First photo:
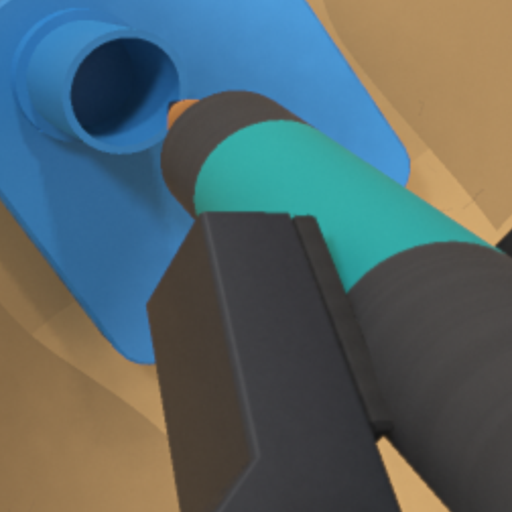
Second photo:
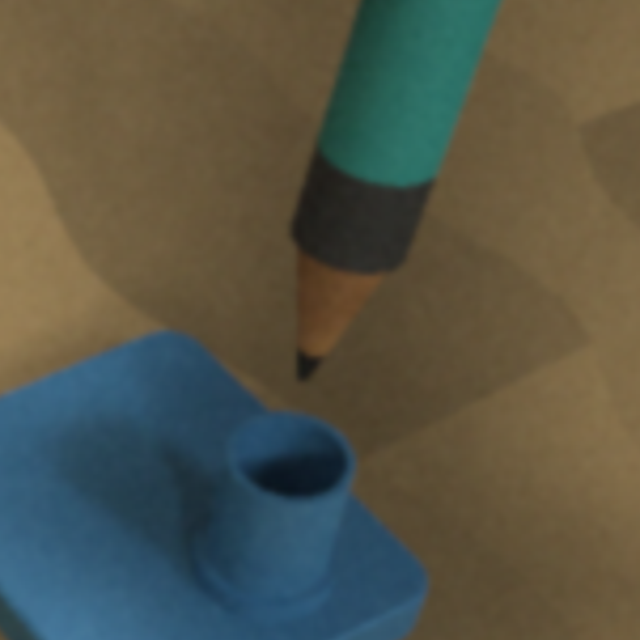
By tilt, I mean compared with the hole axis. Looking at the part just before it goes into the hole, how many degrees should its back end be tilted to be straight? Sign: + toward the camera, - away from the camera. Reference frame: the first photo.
-2.5°
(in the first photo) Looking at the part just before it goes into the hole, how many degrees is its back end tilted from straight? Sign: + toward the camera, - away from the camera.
+2.5°
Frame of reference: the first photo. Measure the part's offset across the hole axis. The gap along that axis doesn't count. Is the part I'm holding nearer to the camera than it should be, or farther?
It's farther than it should be.
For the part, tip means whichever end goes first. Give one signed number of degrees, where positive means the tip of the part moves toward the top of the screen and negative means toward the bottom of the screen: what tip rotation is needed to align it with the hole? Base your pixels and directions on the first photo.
-8.2
